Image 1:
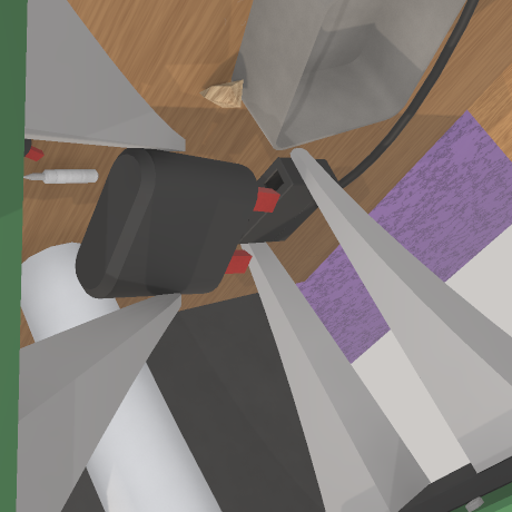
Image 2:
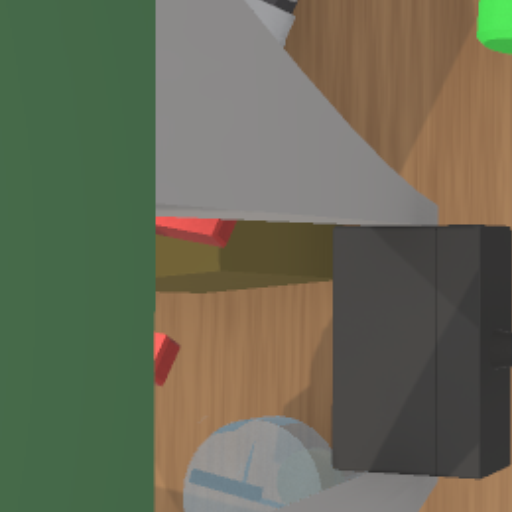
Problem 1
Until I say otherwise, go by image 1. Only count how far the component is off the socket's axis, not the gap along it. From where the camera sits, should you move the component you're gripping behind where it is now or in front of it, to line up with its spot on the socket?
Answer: Behind
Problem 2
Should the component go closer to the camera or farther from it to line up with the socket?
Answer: Farther
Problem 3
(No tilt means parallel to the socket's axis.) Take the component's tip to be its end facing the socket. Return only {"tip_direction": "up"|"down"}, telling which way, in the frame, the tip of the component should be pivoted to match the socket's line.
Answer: {"tip_direction": "up"}
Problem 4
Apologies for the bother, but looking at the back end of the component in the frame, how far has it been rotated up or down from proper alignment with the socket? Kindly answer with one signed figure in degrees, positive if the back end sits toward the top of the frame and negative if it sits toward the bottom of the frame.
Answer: +4°
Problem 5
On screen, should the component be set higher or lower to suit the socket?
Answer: higher
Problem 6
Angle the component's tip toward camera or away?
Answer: toward
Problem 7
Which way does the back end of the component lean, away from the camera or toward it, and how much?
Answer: Toward the camera, 9 degrees.
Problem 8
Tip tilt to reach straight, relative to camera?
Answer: 9° toward the camera.
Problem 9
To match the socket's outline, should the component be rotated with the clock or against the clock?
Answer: with
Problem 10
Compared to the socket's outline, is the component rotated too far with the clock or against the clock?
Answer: against
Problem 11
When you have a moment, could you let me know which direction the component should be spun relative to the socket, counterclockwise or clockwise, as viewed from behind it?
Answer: Clockwise
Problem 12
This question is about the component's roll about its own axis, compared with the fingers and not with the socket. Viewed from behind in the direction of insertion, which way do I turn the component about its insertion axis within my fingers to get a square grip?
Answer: Anticlockwise
